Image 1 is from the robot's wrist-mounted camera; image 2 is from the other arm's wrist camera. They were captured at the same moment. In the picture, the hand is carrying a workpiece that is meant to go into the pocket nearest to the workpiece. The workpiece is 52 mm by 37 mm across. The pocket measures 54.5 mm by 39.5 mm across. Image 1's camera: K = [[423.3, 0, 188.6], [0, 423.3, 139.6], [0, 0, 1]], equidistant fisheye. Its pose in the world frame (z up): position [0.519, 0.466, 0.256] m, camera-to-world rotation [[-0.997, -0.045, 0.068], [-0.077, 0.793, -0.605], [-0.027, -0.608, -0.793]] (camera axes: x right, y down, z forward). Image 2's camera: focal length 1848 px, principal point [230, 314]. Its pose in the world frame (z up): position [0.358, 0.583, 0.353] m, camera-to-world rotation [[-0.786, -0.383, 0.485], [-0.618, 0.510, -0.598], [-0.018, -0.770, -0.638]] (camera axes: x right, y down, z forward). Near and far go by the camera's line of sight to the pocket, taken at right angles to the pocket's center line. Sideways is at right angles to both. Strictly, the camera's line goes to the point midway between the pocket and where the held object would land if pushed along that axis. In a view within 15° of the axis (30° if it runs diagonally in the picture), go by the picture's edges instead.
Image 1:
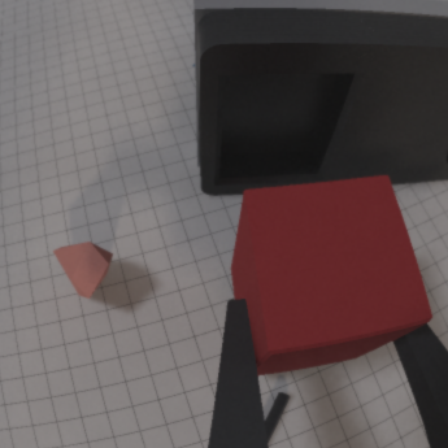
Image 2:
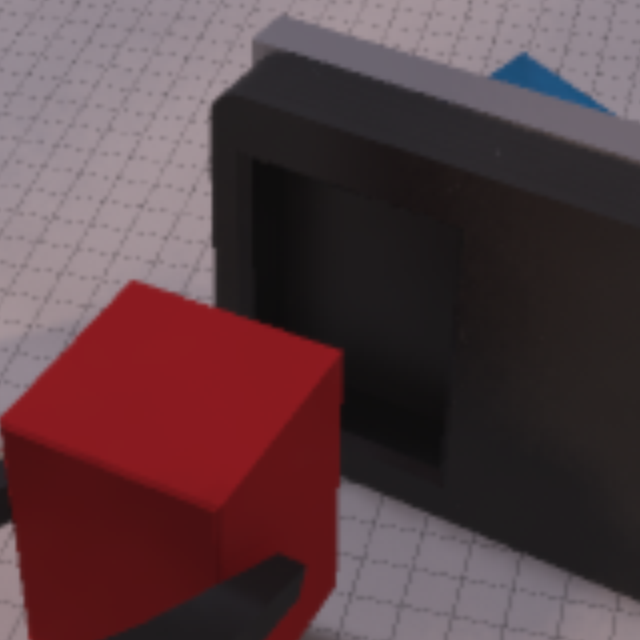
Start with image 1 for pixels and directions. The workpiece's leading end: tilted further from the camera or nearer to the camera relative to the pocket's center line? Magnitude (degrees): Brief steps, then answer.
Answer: Leading end at [298, 228]
30 mm back along its center line: [318, 328]
If it were straight, that would be at [313, 329]
The difference has a component of 0.3 px further from the camera
At about 0.66 px/mm, that's 0.3 / 0.66 = 0.5 mm
Its back end leans asin(0.5 / 30) = 1° that way, so its leading end points nearer to the camera
Answer: 1° nearer

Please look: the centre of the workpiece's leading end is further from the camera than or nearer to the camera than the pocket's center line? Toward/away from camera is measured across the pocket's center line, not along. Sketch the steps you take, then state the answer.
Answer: Image 1: leading end at [298, 228], pocket at [280, 137]
Image 2: leading end at [239, 434], pocket at [343, 324]
Let g be the gap along the axis, d the offset away from image 1's camera, and s the offset to the right in image 1
s ≈ 0.5 mm
In image 1 it looks 26.8 mm out along the axis: 0.8 g + 0.59 d = 26.8
In image 2 it looks -0.5 mm across the axis (right is positive): 0.71 d + 0.71 s = -0.5
Solving: g = 34.4 mm, d = -1.2 mm
Answer: nearer

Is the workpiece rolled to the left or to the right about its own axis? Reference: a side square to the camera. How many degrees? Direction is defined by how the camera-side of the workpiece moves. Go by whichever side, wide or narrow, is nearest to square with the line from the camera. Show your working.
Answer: Across its leading end, its midline runs from [238, 234] to [354, 220]
Square to the camera, that would run from [239, 241] to [357, 213]
So it's rolled about 16° to the right
Answer: 16° right

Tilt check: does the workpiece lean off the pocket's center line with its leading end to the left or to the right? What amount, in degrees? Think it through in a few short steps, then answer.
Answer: Leading end at [298, 228]
30 mm back along its center line: [318, 328]
If it were straight, that would be at [313, 329]
The difference has a component of 5.3 px to the right
At about 3.81 px/mm, that's 5.3 / 3.81 = 1.4 mm
Its back end leans asin(1.4 / 30) = 3° that way, so its leading end points to the left
Answer: 3° left

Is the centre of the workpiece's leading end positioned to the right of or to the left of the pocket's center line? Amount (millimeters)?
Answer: 0.5 mm right
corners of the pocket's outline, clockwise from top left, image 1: [225, 80], [356, 78], [318, 177], [219, 182]
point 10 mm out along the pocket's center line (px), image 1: [285, 161]
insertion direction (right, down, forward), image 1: [-0.03, -0.79, 0.61]
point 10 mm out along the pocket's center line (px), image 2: [314, 356]
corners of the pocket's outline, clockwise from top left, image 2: [245, 163], [453, 235], [435, 476], [249, 400]
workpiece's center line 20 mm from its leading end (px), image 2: [177, 512]
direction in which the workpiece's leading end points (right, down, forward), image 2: [0.49, -0.57, 0.66]
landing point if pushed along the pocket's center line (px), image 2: [343, 318]
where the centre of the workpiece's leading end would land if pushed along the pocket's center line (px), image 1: [281, 134]
